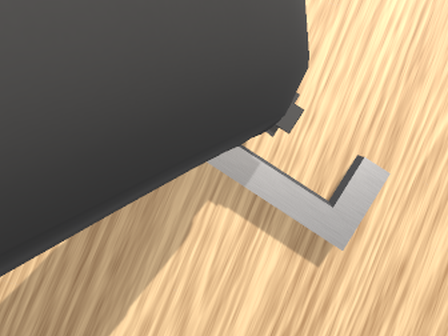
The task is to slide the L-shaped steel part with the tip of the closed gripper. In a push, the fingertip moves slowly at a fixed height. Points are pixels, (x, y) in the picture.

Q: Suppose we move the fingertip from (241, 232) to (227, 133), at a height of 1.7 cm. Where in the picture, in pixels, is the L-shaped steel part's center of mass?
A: (299, 188)

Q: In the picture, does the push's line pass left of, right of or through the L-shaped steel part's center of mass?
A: Left of it

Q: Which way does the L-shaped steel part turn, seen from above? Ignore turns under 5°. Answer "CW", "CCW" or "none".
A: CW
